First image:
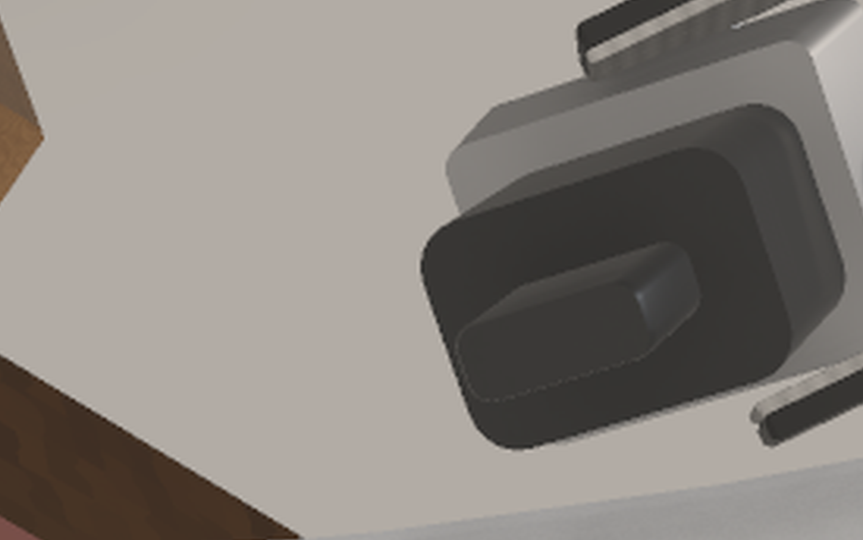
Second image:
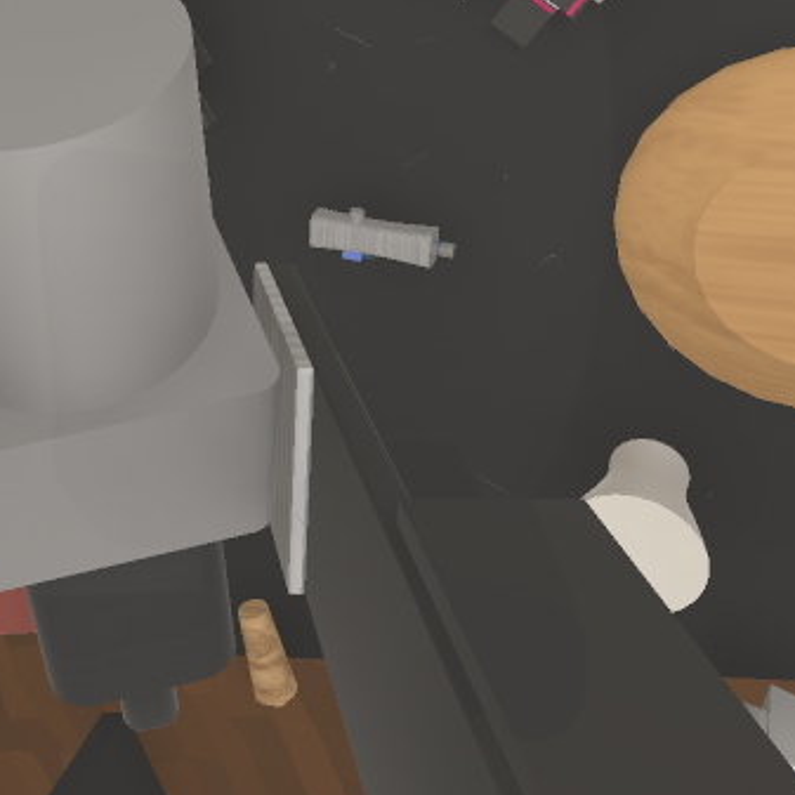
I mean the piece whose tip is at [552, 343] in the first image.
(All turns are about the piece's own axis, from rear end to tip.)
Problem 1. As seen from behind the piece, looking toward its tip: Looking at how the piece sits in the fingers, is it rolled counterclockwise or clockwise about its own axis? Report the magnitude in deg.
10 deg counterclockwise

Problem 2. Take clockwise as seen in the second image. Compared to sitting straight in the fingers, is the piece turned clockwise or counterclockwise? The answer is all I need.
Counterclockwise

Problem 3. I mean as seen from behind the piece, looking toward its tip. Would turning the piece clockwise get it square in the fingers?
Yes
